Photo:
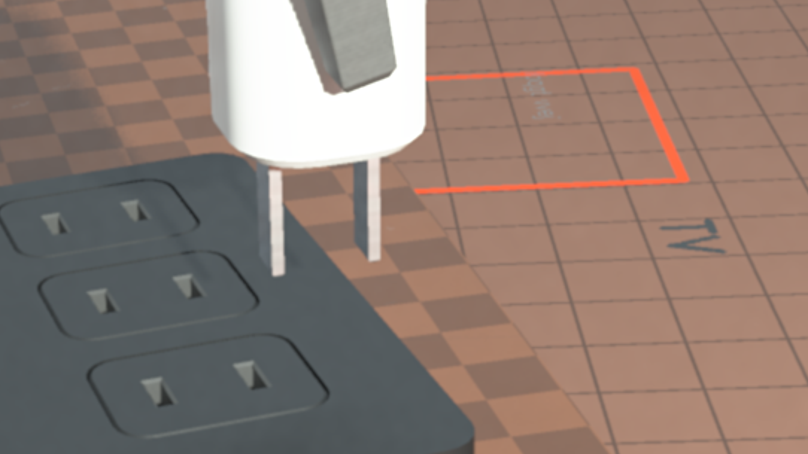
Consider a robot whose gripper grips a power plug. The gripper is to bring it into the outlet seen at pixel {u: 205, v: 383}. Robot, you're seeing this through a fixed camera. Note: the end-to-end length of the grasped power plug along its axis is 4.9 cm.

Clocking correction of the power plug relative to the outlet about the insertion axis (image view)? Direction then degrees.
CCW 3 deg
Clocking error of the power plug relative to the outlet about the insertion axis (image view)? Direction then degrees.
CW 3 deg
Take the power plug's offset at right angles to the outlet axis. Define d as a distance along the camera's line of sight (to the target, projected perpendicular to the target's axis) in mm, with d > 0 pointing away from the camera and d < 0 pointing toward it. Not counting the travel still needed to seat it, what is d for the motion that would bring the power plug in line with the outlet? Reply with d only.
-3.6
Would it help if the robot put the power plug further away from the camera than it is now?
No
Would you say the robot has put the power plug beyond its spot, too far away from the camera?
Yes
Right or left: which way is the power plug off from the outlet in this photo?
It's off to the right.
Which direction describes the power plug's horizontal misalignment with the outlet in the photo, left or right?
Right
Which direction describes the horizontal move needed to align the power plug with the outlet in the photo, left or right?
Left
